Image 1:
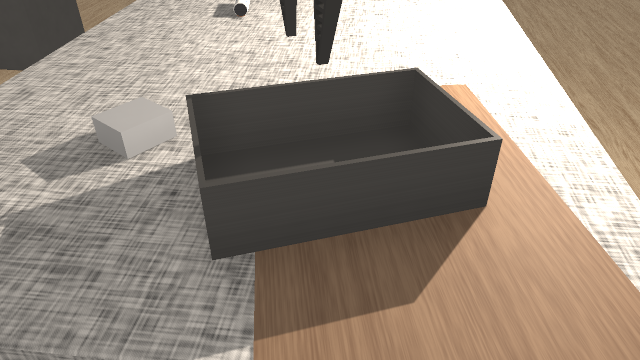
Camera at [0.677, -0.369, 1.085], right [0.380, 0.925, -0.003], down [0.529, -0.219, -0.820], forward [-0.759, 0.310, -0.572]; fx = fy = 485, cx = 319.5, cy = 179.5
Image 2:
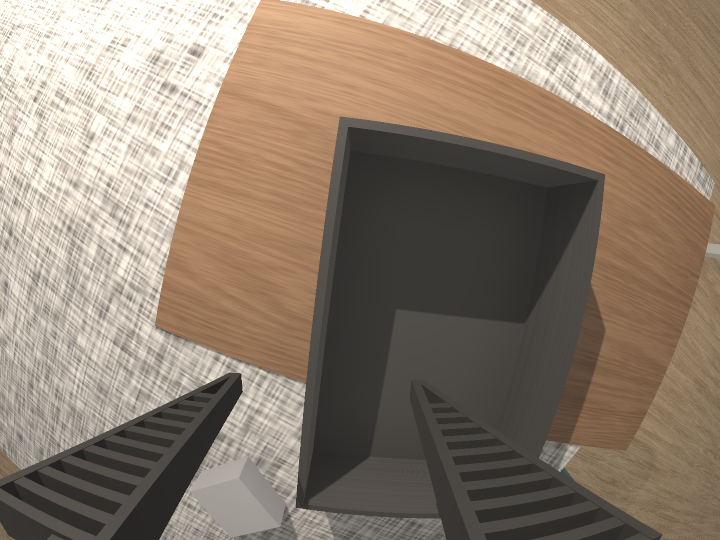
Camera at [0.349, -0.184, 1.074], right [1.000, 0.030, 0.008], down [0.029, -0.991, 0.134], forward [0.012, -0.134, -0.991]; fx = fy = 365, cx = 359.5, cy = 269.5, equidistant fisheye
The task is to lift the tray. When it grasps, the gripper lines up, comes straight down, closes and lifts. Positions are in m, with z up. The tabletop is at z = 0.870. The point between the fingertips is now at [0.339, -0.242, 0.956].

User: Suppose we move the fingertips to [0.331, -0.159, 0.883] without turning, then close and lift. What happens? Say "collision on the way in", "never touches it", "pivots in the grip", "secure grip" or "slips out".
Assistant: secure grip

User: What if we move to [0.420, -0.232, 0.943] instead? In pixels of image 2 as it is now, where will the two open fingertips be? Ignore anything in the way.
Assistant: [457, 350] and [584, 344]

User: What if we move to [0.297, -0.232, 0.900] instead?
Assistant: [197, 311] and [311, 317]

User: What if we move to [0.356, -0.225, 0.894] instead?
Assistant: [309, 302] and [428, 304]

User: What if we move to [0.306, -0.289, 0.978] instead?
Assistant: [162, 499] and [315, 523]

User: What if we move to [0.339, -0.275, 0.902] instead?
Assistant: [276, 394] and [391, 398]

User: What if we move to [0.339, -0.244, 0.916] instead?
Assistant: [267, 349] and [398, 354]
